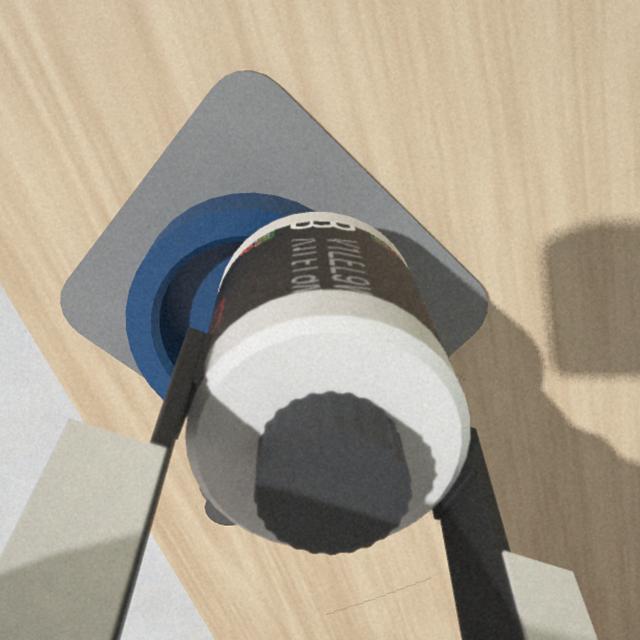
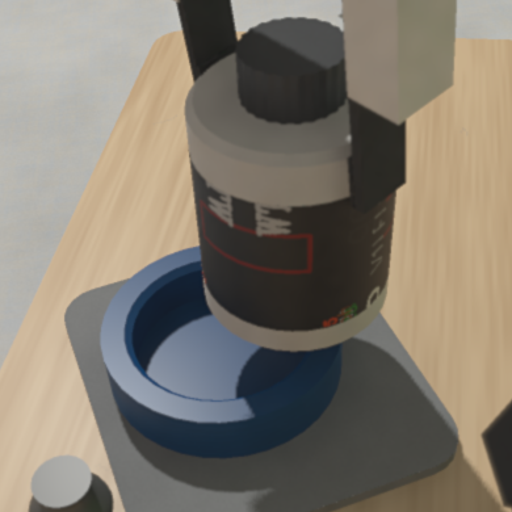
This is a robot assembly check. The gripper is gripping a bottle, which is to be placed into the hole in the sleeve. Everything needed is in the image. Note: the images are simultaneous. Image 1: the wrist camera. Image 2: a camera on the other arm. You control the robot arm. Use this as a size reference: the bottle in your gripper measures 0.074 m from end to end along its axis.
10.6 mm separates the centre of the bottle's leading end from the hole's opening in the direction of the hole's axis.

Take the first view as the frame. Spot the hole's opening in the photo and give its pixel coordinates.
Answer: [252, 333]
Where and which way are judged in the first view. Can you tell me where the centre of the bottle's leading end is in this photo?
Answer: [317, 307]
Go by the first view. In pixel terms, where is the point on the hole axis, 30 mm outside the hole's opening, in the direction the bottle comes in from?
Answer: [245, 389]
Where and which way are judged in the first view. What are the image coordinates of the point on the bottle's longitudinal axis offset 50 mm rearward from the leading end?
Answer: [326, 414]
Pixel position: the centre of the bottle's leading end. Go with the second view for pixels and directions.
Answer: [295, 287]
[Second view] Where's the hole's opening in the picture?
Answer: [220, 324]
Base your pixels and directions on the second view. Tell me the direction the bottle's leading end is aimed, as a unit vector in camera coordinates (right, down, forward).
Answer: [0.07, 0.70, 0.71]
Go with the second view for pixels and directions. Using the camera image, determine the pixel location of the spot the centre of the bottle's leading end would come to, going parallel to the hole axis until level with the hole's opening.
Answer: [295, 313]
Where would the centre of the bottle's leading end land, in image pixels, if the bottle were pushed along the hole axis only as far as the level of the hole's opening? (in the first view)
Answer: [316, 291]
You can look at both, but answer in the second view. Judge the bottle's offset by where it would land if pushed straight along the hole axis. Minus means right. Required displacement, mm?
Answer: 22 mm
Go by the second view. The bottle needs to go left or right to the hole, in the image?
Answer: Left
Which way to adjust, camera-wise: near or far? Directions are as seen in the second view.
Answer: Near.
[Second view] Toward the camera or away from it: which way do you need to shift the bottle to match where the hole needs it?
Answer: Toward
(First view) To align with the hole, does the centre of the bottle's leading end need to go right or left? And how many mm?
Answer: left, 17 mm
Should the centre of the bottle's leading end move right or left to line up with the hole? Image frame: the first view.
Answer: left
